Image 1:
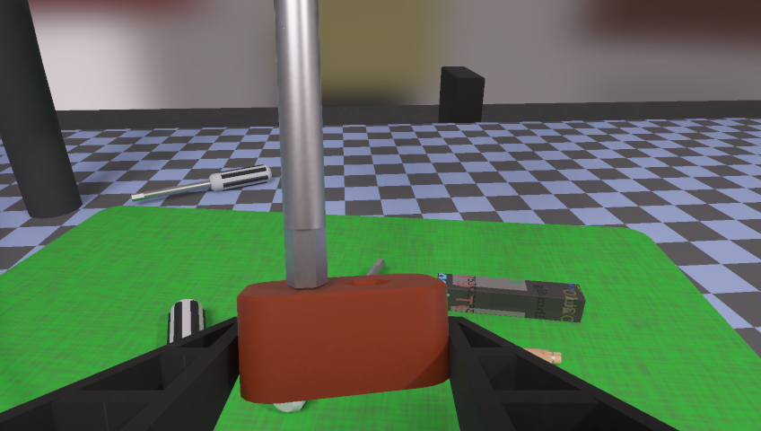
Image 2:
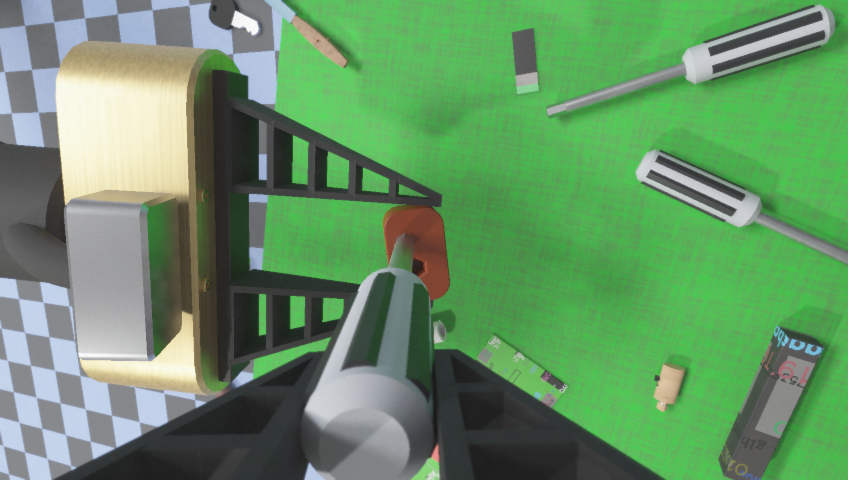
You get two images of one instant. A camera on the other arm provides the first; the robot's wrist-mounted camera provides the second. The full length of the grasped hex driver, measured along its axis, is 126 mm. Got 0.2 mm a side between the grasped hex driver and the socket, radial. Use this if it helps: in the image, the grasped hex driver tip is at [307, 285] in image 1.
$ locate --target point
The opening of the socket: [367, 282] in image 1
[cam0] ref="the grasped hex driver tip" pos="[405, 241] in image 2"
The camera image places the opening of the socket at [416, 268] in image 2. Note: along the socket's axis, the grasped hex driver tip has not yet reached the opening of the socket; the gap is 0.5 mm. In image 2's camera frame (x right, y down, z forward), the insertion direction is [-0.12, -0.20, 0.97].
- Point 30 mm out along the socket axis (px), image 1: [361, 115]
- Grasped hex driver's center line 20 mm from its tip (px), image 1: [302, 166]
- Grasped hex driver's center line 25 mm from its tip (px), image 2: [402, 257]
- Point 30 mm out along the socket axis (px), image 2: [426, 291]
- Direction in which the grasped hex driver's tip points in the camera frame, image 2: [0.00, -0.21, 0.98]
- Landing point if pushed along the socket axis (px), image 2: [405, 241]
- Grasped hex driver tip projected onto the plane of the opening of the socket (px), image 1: [307, 288]

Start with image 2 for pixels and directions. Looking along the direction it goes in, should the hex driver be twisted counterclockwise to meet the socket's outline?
Yes.

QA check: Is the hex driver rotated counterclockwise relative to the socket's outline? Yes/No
No

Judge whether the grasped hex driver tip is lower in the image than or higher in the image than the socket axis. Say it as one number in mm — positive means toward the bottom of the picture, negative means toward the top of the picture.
-10

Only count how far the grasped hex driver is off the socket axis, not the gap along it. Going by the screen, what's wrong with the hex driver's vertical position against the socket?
It's high

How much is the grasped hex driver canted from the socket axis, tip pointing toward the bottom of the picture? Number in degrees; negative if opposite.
-1

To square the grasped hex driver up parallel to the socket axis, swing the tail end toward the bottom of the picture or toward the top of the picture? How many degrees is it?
1 degree up
